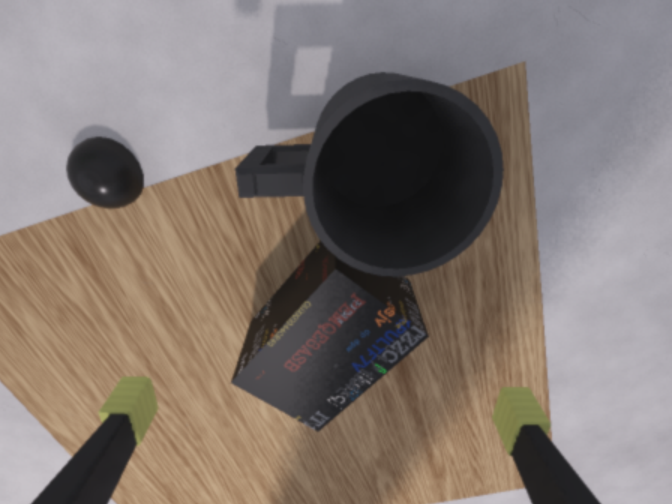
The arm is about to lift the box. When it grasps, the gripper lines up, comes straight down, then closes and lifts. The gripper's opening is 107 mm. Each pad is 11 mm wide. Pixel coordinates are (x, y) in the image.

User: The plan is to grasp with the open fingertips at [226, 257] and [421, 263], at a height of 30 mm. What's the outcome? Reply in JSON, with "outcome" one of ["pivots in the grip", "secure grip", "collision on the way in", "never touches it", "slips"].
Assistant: {"outcome": "slips"}
